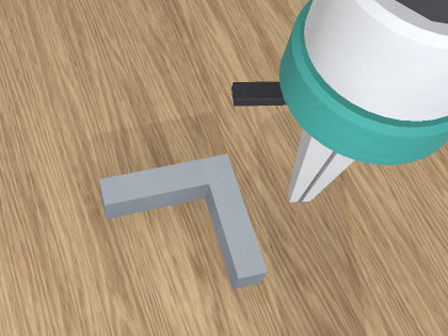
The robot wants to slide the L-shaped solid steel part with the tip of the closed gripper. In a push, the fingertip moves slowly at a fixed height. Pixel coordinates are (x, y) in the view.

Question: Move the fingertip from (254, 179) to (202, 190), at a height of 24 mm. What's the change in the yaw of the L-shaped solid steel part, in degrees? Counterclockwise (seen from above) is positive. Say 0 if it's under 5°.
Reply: 9
